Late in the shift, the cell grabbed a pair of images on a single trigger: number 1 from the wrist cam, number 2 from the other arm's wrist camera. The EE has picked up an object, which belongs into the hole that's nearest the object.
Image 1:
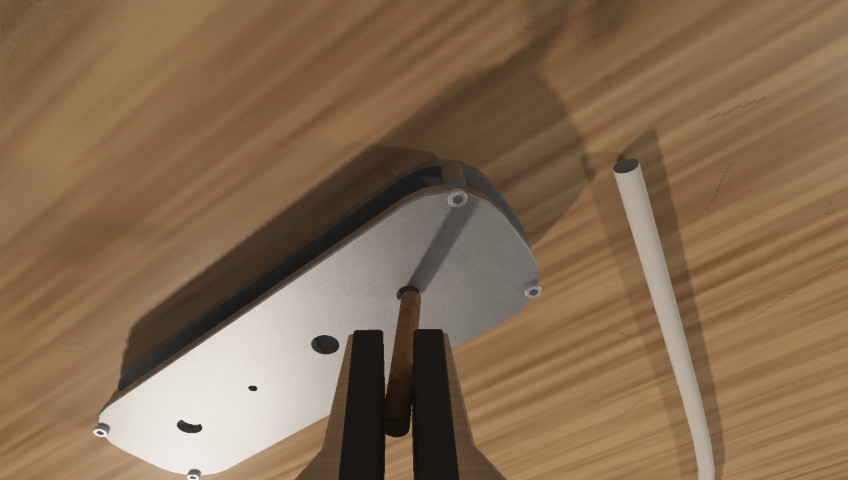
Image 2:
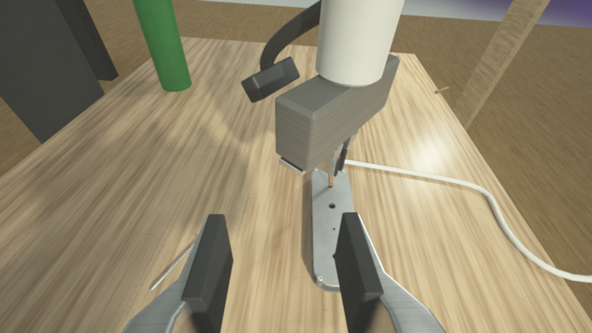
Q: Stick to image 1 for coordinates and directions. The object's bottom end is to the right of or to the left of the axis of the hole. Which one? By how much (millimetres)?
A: right, 1 mm

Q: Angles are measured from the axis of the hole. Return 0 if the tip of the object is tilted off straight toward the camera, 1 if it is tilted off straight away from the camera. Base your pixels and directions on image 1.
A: 1

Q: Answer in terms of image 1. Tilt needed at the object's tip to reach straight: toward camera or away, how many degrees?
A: Toward, 8°

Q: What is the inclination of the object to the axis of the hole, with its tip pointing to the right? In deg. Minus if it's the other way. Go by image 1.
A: 5

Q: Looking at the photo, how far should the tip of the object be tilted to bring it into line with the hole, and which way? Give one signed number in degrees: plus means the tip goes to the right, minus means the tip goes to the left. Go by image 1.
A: -5°
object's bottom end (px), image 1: x=411, y=299
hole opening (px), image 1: x=408, y=294
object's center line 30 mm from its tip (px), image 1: x=400, y=389
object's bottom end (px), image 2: x=330, y=184
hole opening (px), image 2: x=330, y=185
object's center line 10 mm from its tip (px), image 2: x=330, y=178
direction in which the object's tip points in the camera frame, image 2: [0.12, 0.71, 0.69]
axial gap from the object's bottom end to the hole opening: 2 mm
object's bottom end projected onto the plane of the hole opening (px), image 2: x=330, y=185
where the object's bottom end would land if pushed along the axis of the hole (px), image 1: x=411, y=294

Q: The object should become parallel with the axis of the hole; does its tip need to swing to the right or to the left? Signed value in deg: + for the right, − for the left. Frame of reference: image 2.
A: -9

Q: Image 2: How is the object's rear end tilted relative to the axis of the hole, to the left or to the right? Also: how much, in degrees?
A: left, 9°
